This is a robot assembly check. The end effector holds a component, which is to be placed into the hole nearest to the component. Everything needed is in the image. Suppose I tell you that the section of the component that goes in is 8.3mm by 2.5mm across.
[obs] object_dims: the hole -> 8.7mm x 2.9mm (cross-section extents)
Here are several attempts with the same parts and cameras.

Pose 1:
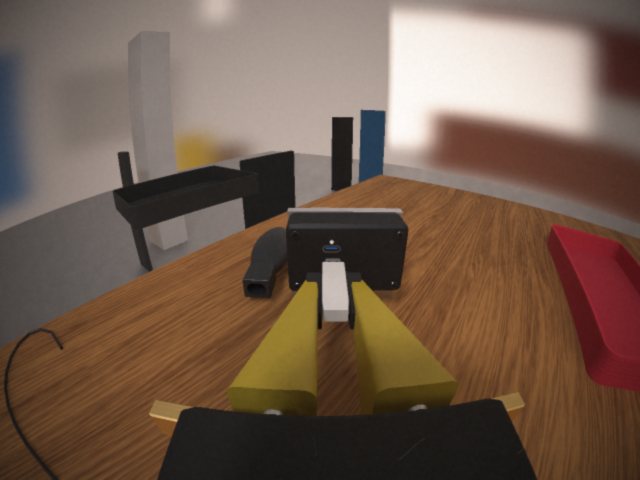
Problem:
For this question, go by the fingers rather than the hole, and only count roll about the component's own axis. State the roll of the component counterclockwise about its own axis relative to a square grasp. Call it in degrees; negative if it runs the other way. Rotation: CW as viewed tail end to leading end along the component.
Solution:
0
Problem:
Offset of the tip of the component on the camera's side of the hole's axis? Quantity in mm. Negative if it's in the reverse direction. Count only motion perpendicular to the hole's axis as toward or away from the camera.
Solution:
-0.1
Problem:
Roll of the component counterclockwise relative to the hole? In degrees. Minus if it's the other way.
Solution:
0
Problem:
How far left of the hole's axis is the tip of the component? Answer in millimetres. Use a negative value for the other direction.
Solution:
-0.2
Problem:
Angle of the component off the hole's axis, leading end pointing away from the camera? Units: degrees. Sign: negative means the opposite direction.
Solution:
0
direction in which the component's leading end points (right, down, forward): [0.01, -0.42, 0.91]

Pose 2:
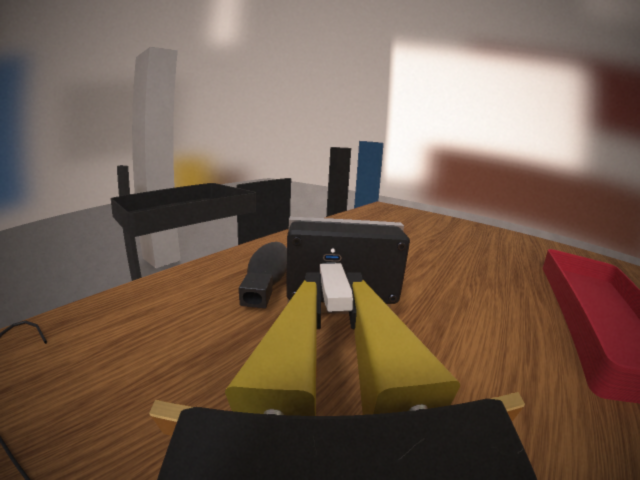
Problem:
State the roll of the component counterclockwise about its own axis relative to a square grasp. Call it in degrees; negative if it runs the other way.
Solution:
0
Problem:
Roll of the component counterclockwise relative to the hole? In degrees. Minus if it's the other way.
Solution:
3
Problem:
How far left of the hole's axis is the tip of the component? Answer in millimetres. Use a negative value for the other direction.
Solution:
2.0
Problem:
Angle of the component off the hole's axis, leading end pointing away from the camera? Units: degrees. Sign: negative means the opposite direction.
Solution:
4
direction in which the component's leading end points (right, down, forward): [-0.06, -0.26, 0.96]
